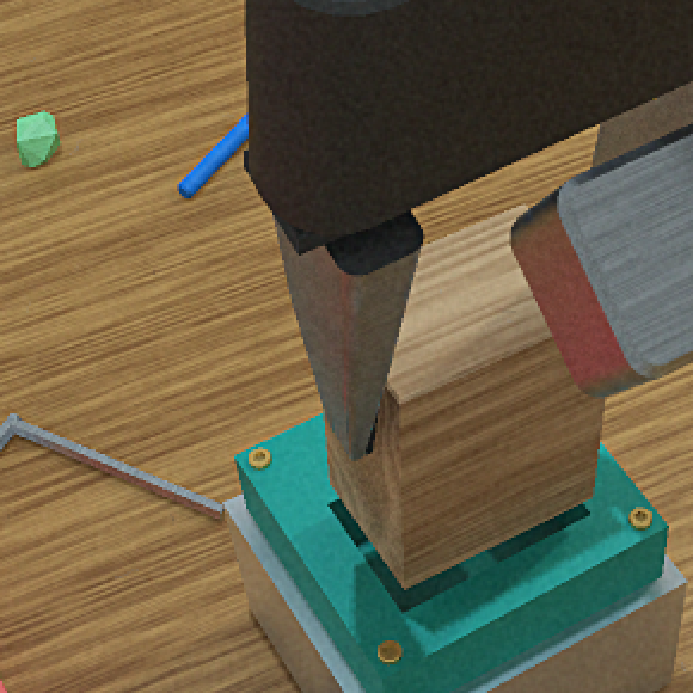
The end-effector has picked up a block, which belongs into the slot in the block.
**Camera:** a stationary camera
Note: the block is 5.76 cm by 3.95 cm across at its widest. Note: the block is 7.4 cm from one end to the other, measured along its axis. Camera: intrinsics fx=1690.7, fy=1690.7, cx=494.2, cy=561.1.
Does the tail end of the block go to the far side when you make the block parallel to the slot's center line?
No
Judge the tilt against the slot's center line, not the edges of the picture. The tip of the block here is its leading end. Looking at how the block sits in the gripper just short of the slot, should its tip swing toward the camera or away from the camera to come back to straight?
Its tip should swing 2° away from the camera.
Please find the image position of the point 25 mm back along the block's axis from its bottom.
x=462, y=432
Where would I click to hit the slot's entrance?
x=459, y=509
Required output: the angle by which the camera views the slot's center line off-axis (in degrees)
34
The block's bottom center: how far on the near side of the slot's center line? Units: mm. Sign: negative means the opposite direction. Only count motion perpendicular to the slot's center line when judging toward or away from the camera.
1.2
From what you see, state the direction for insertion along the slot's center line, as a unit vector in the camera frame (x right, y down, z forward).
[0.01, 0.54, 0.84]
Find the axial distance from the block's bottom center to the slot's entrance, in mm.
9.6
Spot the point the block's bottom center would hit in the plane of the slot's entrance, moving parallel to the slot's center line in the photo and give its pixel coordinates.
x=462, y=512
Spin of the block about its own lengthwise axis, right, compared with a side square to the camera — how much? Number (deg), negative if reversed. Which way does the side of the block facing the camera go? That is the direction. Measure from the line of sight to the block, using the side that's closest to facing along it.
32
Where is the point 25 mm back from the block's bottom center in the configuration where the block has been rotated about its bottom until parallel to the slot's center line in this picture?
x=458, y=435
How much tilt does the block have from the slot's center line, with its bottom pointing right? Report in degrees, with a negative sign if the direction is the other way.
-3
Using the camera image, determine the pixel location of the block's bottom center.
x=461, y=492
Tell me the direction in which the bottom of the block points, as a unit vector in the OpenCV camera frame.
[-0.03, 0.57, 0.82]
